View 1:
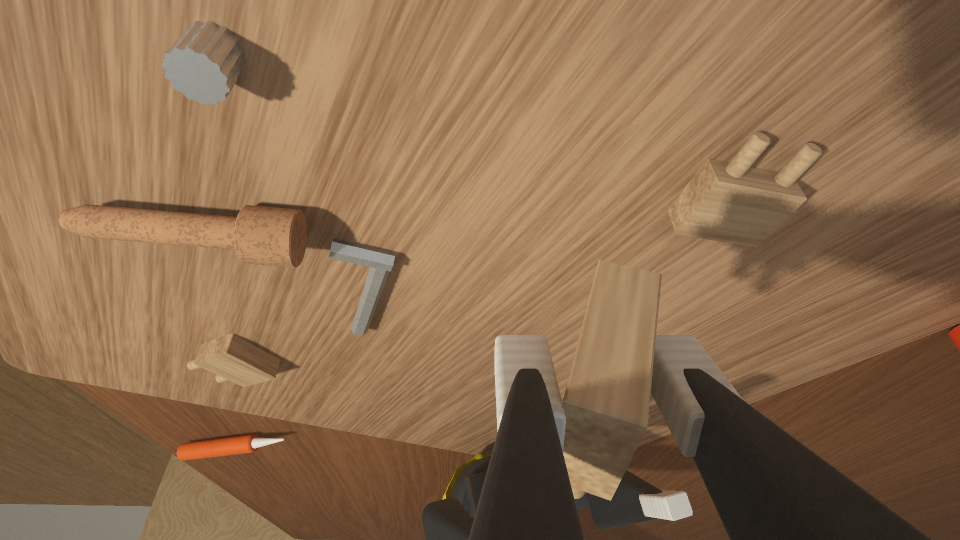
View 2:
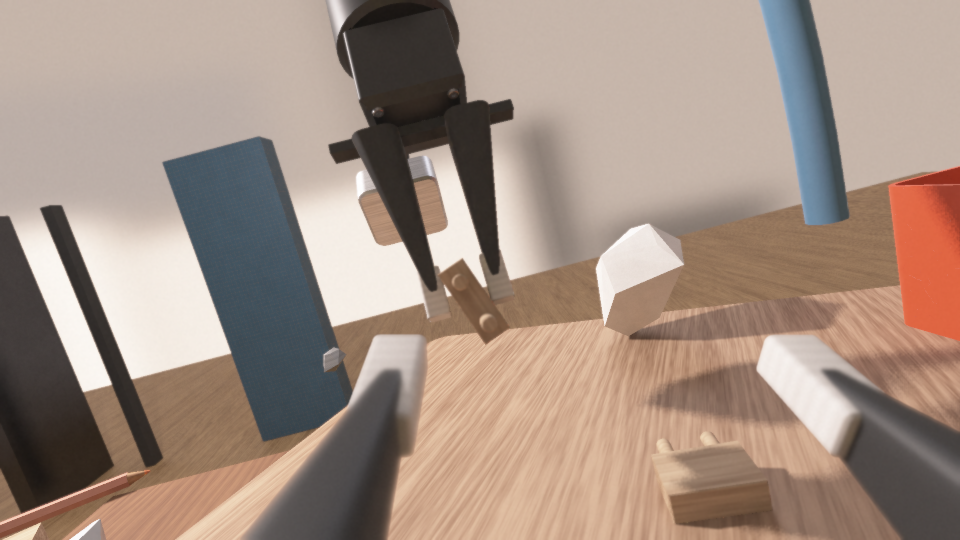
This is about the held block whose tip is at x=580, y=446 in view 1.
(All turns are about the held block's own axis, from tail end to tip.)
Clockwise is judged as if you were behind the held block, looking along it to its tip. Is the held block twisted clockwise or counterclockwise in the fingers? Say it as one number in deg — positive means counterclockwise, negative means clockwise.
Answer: -19
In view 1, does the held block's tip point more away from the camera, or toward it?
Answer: away
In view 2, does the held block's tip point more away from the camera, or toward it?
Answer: toward
